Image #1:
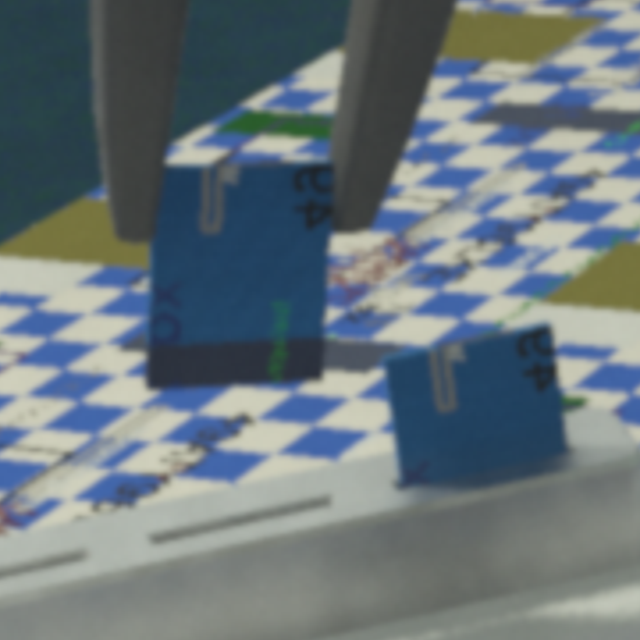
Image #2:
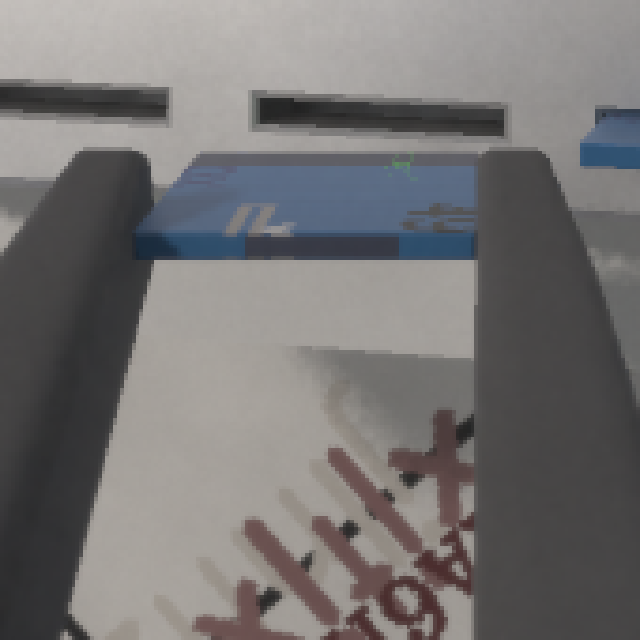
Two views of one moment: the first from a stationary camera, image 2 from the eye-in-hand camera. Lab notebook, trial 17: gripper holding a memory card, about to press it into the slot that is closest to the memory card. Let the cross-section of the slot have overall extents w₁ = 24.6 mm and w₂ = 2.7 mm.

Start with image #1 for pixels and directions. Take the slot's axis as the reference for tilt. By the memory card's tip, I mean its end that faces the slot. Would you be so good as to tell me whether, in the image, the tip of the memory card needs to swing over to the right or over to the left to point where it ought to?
It needs to swing 10.2° over to the right.
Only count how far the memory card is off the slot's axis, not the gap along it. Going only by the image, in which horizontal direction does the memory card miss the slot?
Rightward
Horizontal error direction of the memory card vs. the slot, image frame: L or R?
R
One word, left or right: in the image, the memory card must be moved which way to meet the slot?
left
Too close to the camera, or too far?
Too close.
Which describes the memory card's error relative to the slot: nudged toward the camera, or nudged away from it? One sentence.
It's nudged toward the camera.
